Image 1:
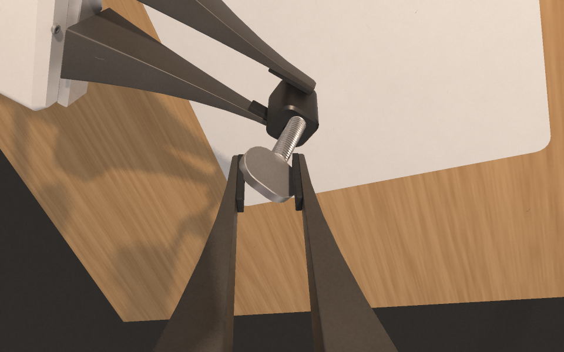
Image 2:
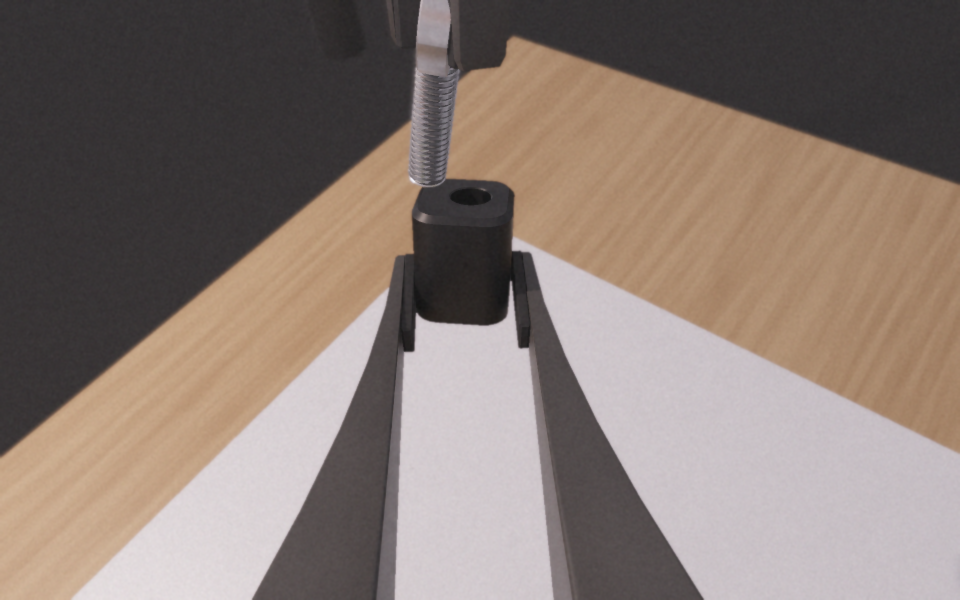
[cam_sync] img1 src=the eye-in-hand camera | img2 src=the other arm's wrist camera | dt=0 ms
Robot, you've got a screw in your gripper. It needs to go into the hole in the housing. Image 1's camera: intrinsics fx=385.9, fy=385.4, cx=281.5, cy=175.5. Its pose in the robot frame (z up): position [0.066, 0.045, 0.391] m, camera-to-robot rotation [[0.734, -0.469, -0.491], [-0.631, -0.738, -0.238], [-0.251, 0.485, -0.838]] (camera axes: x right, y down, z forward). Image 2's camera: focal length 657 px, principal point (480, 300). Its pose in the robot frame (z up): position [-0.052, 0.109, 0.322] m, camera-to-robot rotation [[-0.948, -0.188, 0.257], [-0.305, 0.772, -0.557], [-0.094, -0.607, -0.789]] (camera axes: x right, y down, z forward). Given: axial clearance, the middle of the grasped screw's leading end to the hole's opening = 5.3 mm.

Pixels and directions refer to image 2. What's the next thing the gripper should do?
Tilt the screw's back end 6.3 degrees to the left and 17.0 degrees away from the viewer, pivoting on its tip. Move the screw 9 mm to the right and 2 mm away from the viewer. Then guide it straight in.
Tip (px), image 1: (297, 123)
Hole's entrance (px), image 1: (292, 131)
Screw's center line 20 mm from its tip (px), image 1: (283, 149)
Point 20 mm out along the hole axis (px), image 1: (291, 159)
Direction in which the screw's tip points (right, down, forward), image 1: [0.33, -0.64, 0.69]
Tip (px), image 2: (427, 176)
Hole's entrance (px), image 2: (470, 195)
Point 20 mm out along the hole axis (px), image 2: (471, 101)
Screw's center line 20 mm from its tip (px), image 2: (435, 91)
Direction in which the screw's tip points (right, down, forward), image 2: [-0.14, 0.63, 0.77]
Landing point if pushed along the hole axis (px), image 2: (427, 199)
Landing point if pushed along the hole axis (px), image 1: (297, 116)
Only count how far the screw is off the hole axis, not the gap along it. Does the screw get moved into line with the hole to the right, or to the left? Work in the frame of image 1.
left
